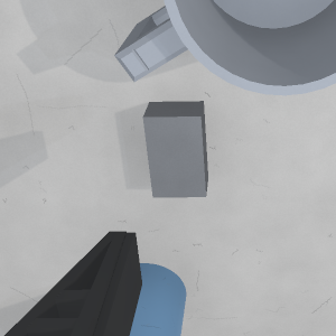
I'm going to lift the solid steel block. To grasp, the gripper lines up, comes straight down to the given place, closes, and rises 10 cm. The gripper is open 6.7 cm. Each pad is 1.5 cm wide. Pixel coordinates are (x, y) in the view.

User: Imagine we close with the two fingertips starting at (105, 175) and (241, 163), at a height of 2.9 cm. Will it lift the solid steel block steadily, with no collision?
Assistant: No
